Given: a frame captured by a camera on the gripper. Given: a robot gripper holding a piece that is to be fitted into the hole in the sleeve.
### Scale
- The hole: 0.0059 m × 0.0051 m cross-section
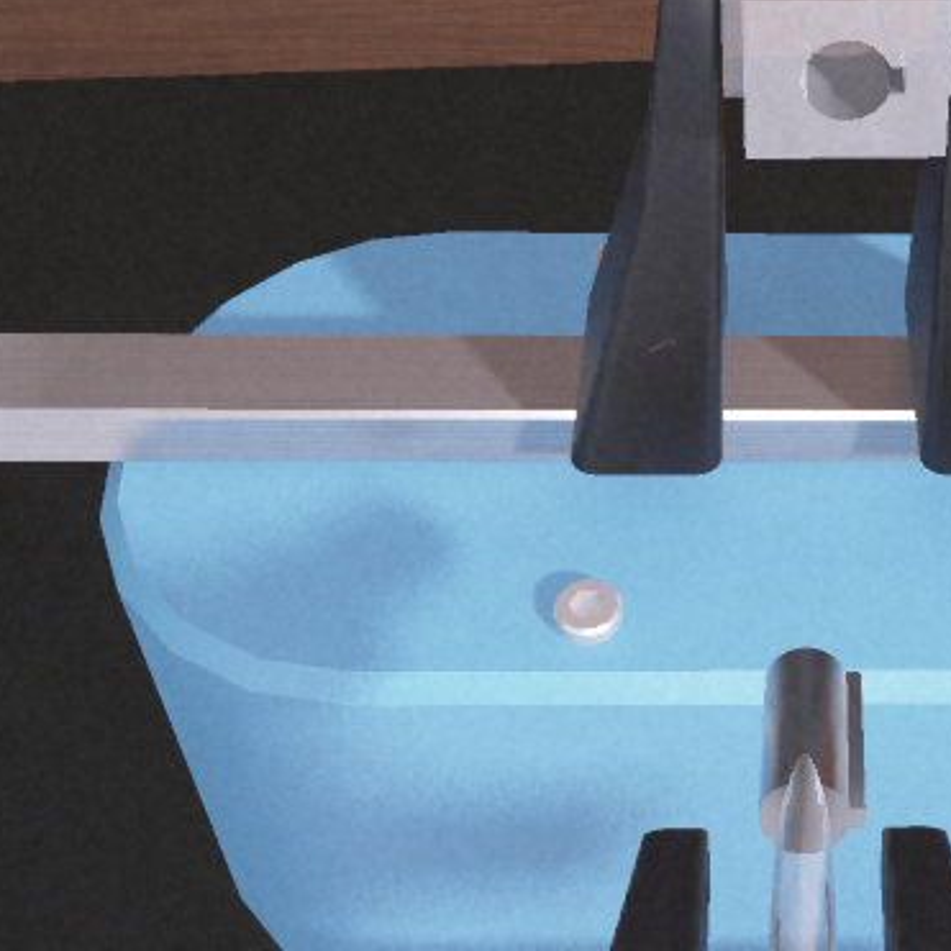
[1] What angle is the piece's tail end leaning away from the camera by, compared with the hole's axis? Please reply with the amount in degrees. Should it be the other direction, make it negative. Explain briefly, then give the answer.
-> If it were straight, the piece would be seen about 49° from end-on
It's seen about 39° from end-on
Its tail end leans 49 - 39 = 10° closer to the camera, so its tip points farther from the camera
Answer: -10
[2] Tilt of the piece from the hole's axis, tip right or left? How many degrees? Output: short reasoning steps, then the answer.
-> Tip at (806, 679)
10 mm back along its center line: (804, 809)
If it were straight, that would be at (810, 834)
The difference has a component of 4.3 px left
At about 19.68 px/mm, that's 4.3 / 19.68 = 0.2 mm
Its tail end leans asin(0.2 / 10) = 1° that way, so its tip points right
Answer: right, 1°
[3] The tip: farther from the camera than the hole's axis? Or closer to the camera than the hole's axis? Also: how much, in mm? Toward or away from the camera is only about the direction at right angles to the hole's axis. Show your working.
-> Tip at (806, 679), hole at (846, 81)
Gap along the axis ≈ 17.6 mm
Pushed straight in, it lands at (800, 467)
Its miss has a component of 381.3 px farther from the camera
Scale that way ≈ 13.39 px/mm
Offset = 381.3 / 13.39 = 28.5 mm
Answer: farther, 28.5 mm
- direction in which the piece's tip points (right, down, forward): [0.01, -0.38, 0.93]
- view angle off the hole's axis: 29°
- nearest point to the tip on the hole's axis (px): (862, 260)
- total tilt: 10°
